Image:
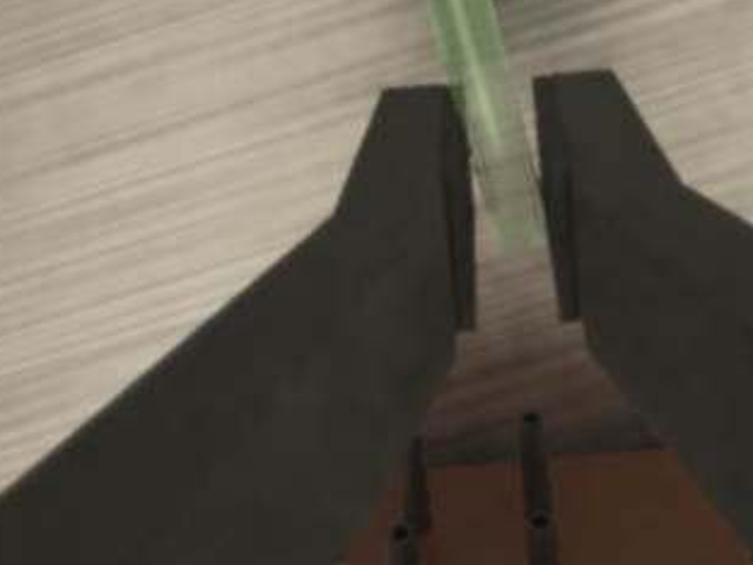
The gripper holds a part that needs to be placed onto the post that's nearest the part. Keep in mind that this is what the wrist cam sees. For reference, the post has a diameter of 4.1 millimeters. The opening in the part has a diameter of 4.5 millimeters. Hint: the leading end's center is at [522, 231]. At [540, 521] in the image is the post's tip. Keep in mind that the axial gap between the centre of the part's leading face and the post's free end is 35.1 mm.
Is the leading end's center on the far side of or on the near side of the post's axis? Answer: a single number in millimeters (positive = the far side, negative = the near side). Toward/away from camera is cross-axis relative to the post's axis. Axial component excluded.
3.7
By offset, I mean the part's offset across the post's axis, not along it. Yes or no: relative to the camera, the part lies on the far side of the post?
Yes
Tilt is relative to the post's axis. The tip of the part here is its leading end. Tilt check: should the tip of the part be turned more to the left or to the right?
left
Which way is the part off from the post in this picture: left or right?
right
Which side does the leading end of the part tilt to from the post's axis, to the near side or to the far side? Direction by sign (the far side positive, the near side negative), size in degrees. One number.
15
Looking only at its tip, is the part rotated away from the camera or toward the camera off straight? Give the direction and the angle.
Away from the camera, 15°
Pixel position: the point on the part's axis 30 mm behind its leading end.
[464, 22]
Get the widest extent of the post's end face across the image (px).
26 px
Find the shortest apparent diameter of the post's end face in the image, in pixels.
22 px
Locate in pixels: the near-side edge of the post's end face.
[541, 532]
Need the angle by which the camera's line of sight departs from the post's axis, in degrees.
47°
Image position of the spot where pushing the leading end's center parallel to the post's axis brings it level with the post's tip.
[544, 496]
